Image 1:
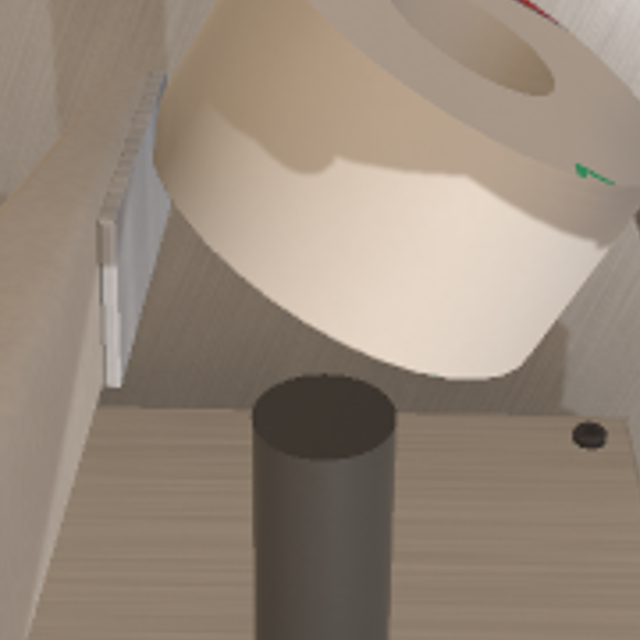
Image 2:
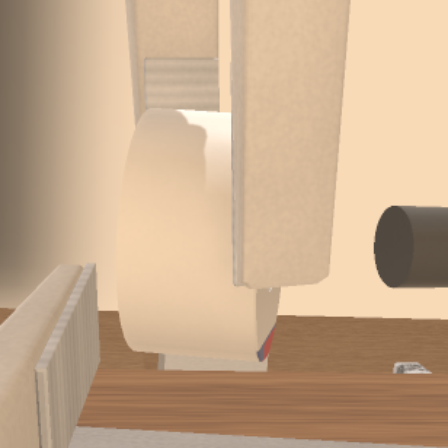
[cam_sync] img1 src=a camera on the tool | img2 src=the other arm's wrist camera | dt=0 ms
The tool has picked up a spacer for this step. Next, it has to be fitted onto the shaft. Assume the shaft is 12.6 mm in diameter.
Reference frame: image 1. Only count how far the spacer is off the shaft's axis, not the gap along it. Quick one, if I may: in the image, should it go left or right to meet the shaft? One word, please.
left
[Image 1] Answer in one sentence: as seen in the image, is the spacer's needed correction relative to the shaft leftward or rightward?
Its needed correction is leftward.
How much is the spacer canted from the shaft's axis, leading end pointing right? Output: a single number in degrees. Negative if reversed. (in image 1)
-29
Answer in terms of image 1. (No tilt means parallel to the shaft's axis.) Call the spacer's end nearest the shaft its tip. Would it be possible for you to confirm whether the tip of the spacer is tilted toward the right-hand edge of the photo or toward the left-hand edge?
It is tilted toward the left-hand edge.
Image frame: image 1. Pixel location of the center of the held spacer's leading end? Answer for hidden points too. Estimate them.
(345, 224)
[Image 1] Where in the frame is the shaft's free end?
(324, 415)
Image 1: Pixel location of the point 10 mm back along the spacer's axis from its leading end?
(409, 128)
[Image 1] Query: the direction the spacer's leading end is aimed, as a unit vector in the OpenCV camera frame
[-0.51, 0.78, 0.38]
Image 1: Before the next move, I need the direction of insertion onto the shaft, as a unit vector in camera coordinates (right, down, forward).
[-0.02, 0.90, 0.44]
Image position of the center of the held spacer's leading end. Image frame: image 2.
(273, 240)
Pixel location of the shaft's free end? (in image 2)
(393, 246)
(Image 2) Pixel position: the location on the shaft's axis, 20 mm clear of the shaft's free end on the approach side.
(273, 245)
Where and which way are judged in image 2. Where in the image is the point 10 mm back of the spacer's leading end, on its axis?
(207, 235)
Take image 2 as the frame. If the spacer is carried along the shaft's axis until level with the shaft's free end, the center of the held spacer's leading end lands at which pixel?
(388, 241)
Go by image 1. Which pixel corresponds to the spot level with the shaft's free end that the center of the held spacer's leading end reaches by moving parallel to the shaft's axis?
(342, 419)
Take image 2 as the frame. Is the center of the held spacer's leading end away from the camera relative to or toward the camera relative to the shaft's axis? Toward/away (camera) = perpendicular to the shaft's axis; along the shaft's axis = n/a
away
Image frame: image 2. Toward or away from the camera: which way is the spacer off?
Away from the camera
